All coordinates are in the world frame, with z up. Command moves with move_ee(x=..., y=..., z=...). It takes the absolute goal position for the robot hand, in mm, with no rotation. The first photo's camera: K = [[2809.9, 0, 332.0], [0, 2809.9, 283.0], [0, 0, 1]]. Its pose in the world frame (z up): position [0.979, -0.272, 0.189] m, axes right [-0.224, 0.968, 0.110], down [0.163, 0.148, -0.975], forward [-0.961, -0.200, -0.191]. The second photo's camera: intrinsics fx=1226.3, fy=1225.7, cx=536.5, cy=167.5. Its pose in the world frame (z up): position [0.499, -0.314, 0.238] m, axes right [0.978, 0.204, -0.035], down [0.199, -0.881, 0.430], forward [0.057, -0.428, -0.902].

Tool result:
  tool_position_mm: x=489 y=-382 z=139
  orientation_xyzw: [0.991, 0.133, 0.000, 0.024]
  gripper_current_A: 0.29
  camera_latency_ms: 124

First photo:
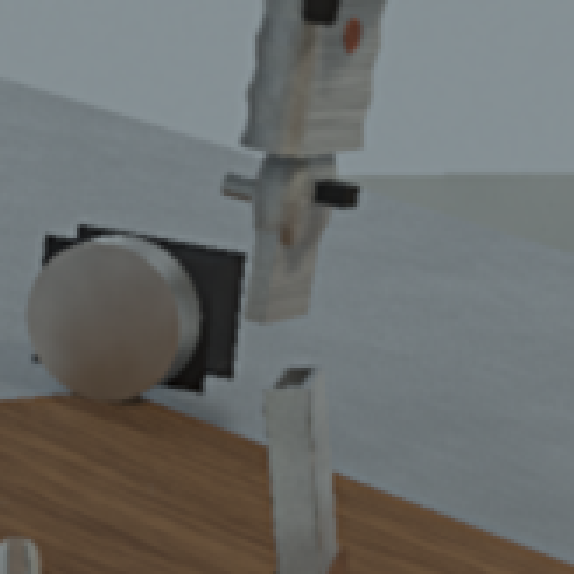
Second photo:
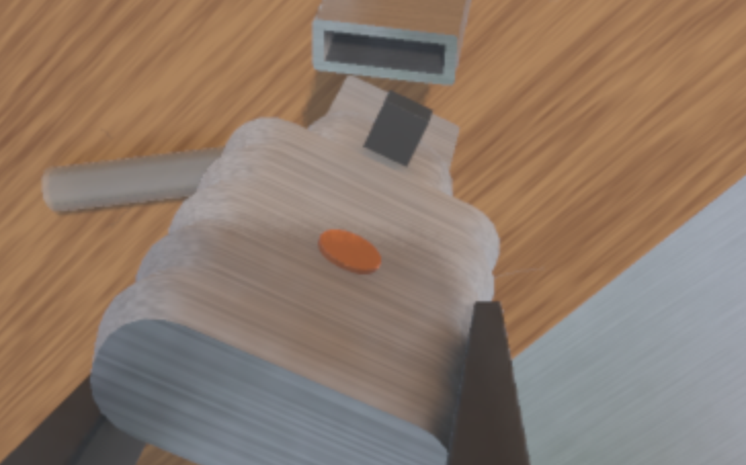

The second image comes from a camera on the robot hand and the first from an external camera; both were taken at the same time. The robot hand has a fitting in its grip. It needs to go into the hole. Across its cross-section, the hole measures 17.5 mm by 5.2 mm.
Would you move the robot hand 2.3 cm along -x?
move_ee(x=466, y=-382, z=139)

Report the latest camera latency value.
124 ms
